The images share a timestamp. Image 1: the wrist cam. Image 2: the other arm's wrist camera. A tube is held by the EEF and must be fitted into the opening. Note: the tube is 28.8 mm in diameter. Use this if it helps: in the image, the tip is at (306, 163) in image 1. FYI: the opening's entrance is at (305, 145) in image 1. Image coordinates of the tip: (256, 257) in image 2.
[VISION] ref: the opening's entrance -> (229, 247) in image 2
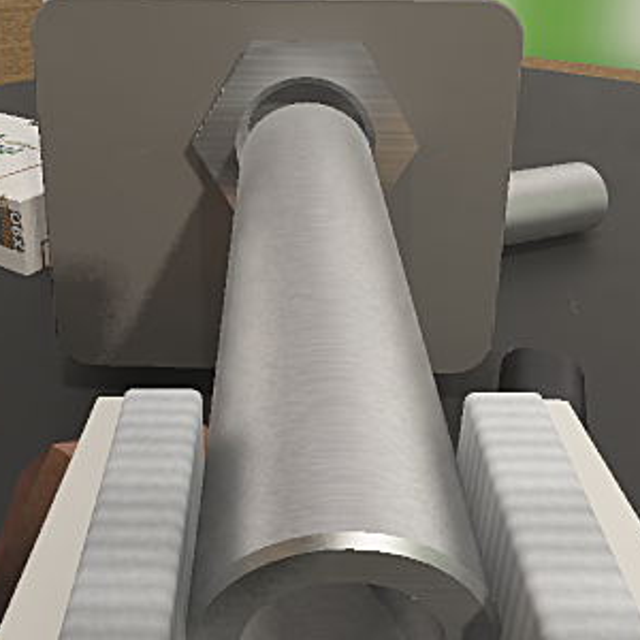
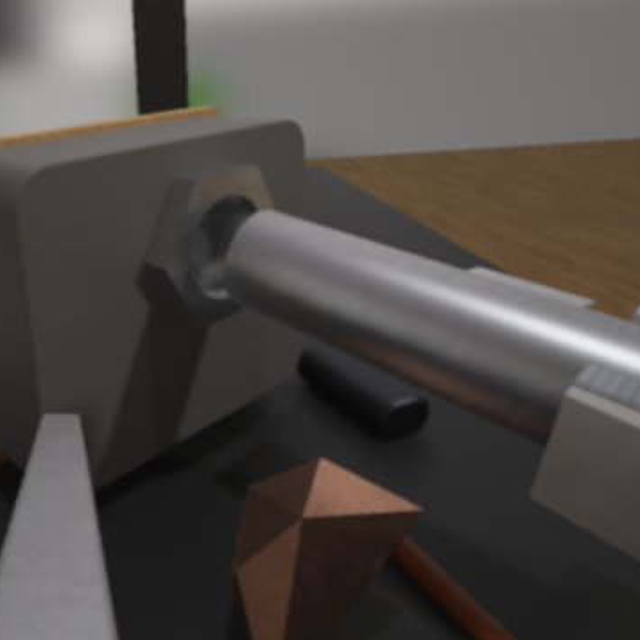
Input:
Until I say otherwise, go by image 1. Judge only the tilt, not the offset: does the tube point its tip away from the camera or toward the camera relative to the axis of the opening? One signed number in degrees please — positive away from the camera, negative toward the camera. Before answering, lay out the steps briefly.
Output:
If it were straight, the tube would be seen about 19° from end-on
It's seen about 26° from end-on
Its rear end leans 26 - 19 = 7° away from the camera, so its tip points toward the camera
=> -7
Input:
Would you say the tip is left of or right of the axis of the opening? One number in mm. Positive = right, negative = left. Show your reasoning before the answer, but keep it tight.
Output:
Tip at (306, 163), opening at (305, 145)
Gap along the axis ≈ 10.3 mm
Pushed straight in, it lands at (305, 149)
Its miss has a component of 0.3 px left
Scale that way ≈ 4.28 px/mm
Offset = 0.3 / 4.28 = 0.1 mm
=> -0.1
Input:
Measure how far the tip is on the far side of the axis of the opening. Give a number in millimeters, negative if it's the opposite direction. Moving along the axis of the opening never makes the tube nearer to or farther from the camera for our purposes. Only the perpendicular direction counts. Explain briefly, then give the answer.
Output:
Image 1: tip at (306, 163), opening at (305, 145)
Image 2: tip at (256, 257), opening at (229, 247)
Let g be the gap along the axis, d the offset away from image 1's camera, and s the offset to the right in image 1
s ≈ -0.1 mm
In image 1 it looks 4.1 mm out along the axis: 0.3 g + 0.95 d = 4.1
In image 2 it looks 8.3 mm out along the axis: 0.77 g + 0.29 d + 0.57 s = 8.3
Solving: g = 10.5 mm, d = 1.0 mm
=> 1.0
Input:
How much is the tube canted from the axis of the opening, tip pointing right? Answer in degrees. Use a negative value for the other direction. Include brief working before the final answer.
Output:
Tip at (306, 163)
50 mm back along its center line: (316, 303)
If it were straight, that would be at (310, 269)
The difference has a component of 4.4 px right
At about 6.49 px/mm, that's 4.4 / 6.49 = 0.7 mm
Its rear end leans asin(0.7 / 50) = 1° that way, so its tip points left
=> -1
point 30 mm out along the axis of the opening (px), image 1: (307, 191)
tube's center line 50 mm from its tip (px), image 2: (430, 325)
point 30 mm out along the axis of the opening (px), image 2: (315, 268)
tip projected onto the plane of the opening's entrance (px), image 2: (229, 250)
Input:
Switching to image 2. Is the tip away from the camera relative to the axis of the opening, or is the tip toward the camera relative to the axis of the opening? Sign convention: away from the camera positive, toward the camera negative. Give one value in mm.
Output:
0.4
